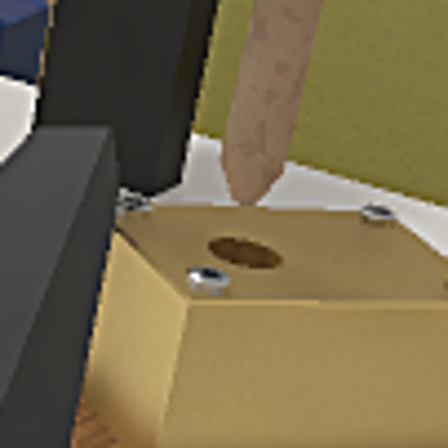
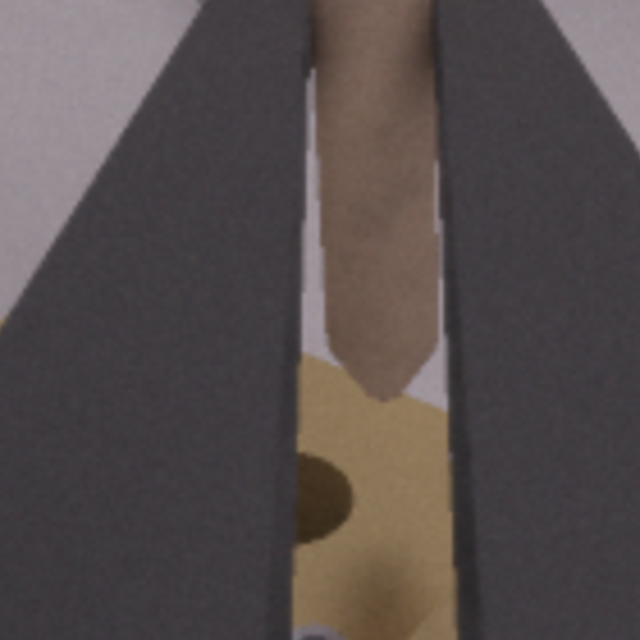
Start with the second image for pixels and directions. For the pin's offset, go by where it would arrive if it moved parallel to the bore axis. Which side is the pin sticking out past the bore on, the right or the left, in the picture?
right

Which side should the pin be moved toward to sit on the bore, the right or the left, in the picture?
left

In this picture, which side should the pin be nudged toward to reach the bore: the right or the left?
It should be nudged toward the left.

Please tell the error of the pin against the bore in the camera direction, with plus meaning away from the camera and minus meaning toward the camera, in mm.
+2 mm
